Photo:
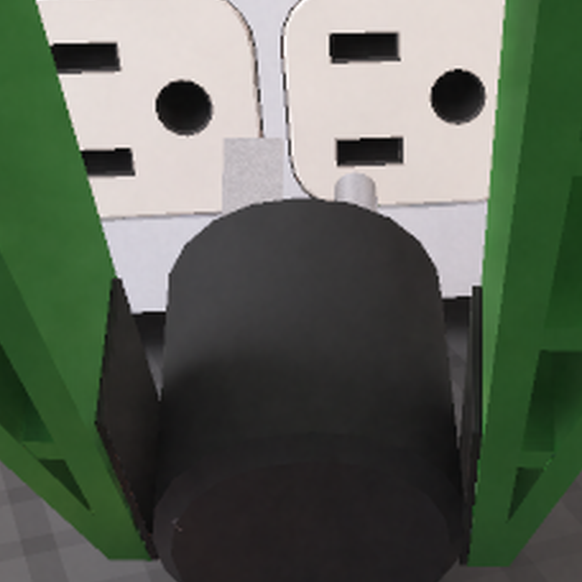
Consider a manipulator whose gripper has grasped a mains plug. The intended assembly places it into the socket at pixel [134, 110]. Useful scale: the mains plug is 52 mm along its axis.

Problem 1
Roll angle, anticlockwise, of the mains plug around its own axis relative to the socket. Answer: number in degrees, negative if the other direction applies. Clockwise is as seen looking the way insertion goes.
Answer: -2.3
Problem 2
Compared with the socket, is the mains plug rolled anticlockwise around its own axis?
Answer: no
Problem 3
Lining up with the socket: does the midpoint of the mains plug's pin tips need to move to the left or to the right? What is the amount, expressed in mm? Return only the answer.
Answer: left, 20.3 mm
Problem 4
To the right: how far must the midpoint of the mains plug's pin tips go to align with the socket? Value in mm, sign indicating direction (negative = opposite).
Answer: -20.3
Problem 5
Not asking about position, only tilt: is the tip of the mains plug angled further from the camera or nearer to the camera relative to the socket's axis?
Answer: nearer
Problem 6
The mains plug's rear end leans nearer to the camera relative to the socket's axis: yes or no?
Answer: no
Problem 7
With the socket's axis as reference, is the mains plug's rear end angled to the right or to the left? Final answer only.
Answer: right
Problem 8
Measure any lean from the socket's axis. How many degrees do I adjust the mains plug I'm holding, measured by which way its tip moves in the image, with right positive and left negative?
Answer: 4.8°
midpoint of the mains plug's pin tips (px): (302, 187)
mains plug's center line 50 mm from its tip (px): (311, 536)
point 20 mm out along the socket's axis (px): (115, 165)
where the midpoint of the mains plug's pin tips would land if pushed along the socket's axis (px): (303, 140)
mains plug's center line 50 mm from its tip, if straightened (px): (299, 393)
